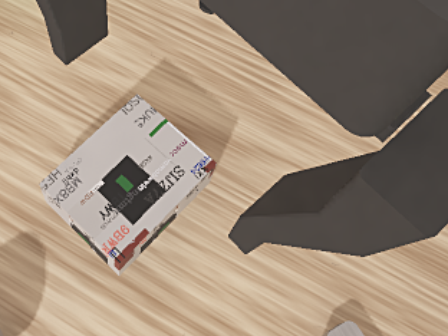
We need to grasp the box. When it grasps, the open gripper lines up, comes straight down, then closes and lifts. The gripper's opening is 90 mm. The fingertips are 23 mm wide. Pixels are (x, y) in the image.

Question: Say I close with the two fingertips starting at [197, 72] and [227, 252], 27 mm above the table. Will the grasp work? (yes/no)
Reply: no
